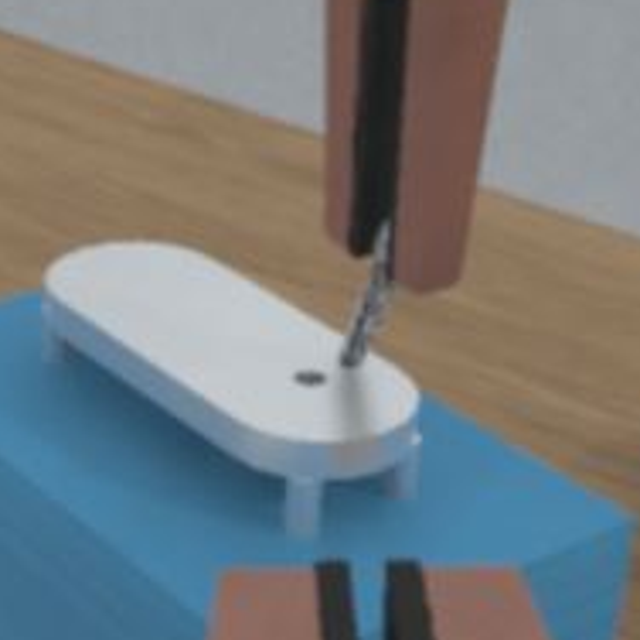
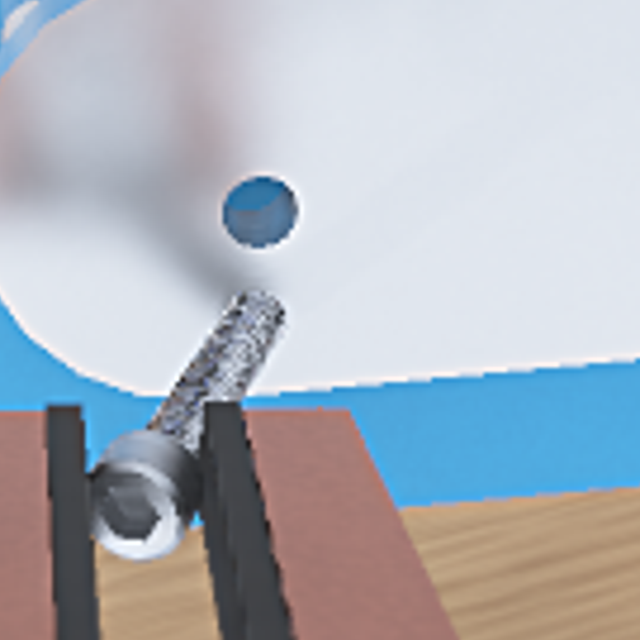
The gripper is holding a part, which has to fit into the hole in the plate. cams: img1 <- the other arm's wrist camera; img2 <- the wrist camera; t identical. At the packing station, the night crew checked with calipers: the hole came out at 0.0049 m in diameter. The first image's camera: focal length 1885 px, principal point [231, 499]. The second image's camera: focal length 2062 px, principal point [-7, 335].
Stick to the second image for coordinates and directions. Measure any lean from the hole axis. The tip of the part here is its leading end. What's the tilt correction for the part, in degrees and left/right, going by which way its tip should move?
21° left
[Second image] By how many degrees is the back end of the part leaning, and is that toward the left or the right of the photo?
21°, toward the left.
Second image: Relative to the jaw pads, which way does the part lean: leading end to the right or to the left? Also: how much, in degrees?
22° right
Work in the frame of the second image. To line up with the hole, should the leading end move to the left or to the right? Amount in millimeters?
1.9 mm right
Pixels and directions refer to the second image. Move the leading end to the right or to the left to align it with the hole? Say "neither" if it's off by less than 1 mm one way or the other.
Right
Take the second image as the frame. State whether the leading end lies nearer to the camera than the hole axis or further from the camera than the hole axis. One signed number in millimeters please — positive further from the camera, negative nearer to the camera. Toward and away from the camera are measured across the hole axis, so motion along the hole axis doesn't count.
6.6
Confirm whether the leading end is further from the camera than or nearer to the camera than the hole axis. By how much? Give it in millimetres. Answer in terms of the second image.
6.6 mm further
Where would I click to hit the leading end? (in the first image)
[348, 362]
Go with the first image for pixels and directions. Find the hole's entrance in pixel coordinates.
[309, 378]
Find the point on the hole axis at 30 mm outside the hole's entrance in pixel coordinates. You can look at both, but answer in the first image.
[322, 183]
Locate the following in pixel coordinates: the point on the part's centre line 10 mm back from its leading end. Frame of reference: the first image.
[368, 315]
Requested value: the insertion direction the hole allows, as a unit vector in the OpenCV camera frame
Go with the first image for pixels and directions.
[-0.04, 0.85, 0.52]
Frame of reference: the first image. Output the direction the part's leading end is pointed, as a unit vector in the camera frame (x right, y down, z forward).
[-0.23, 0.63, 0.74]
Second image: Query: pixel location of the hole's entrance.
[260, 212]
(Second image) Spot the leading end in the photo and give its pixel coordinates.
[258, 317]
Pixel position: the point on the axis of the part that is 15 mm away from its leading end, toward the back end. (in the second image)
[190, 421]
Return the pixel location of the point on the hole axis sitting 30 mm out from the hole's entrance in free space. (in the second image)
[328, 440]
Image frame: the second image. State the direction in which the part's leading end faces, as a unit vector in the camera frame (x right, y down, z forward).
[0.37, -0.41, 0.83]
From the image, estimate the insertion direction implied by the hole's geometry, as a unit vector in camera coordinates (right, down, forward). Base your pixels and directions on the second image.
[0.00, -0.43, 0.90]
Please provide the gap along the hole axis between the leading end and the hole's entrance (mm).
0.8
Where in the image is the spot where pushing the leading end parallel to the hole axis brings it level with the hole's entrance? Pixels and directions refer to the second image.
[256, 311]
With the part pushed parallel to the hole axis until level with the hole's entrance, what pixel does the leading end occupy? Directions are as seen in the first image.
[348, 367]
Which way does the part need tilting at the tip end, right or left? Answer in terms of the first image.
Right
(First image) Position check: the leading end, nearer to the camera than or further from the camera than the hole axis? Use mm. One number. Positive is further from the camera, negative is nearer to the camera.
4.1
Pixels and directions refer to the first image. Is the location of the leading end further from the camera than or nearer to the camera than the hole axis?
Further
